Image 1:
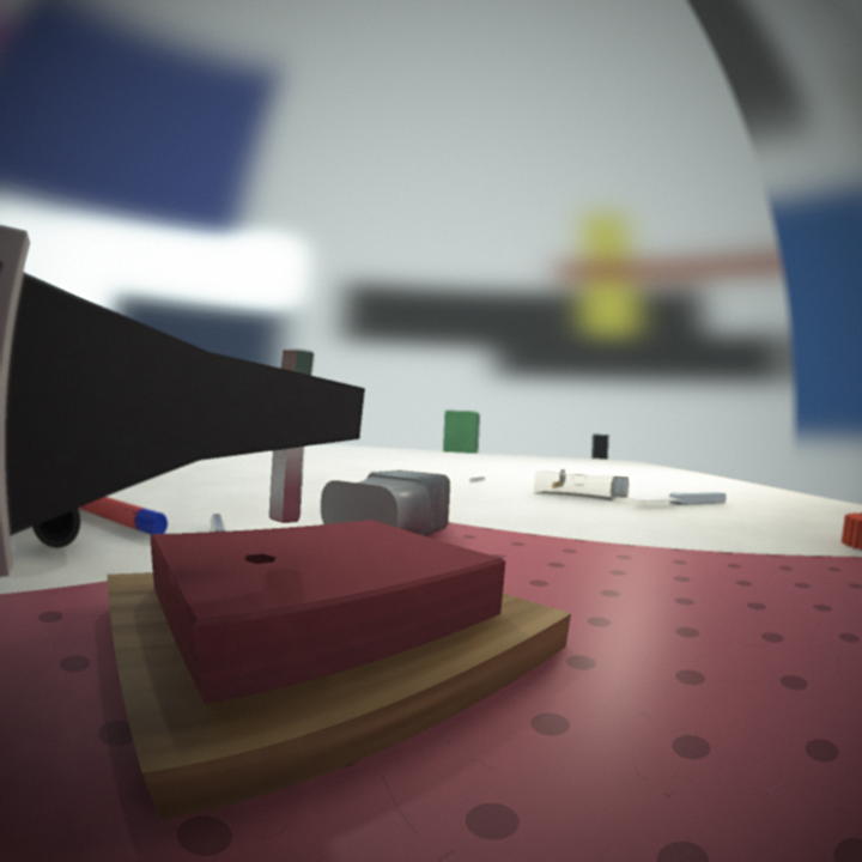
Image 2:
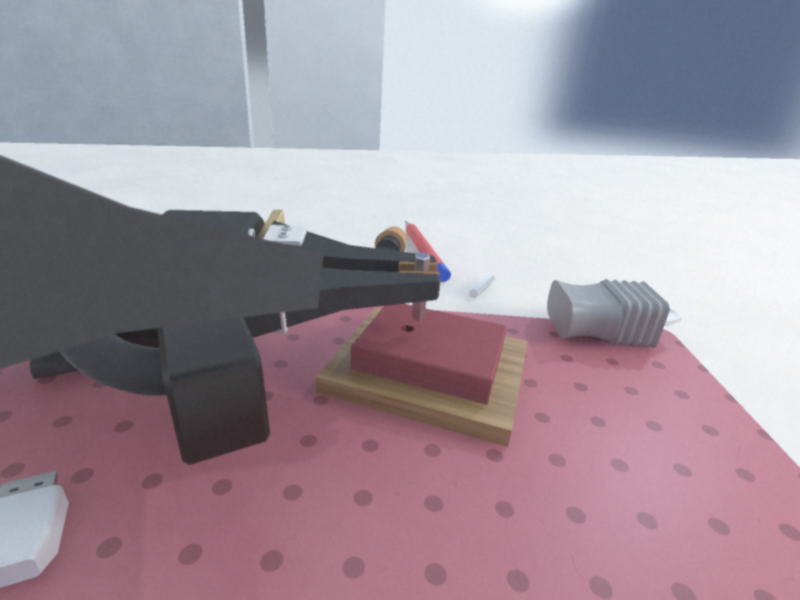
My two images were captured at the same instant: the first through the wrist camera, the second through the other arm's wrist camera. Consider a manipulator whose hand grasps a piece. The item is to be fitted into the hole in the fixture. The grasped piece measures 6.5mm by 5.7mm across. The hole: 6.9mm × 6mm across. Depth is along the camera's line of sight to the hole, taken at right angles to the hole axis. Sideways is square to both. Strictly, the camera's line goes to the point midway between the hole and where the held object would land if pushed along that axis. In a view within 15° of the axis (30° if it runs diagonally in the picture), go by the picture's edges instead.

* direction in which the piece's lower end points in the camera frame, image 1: [-0.11, 0.99, 0.05]
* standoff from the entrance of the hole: 8 mm

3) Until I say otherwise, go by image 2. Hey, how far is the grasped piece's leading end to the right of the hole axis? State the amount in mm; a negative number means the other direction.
4
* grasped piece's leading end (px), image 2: (418,317)
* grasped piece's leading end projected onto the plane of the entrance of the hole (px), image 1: (285,557)
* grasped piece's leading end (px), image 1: (284,519)
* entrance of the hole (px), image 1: (259,558)
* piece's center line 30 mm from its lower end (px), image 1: (298,357)
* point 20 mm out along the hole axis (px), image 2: (410,290)
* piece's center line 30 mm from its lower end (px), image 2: (422,258)
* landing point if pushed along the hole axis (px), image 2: (416,331)

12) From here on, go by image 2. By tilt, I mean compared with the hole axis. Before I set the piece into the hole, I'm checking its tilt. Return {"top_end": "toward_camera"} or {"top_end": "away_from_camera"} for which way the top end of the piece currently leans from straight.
{"top_end": "toward_camera"}

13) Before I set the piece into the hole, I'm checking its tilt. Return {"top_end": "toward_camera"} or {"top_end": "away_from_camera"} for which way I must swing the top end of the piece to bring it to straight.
{"top_end": "away_from_camera"}

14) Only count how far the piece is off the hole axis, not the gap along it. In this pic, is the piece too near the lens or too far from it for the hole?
Too near

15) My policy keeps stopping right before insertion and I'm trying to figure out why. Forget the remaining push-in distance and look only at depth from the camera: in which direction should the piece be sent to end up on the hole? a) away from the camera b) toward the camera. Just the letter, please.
a
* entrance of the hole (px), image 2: (407,328)
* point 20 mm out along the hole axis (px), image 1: (260,452)

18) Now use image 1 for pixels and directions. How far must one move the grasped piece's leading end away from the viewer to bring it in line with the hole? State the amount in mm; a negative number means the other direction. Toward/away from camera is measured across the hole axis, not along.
-1
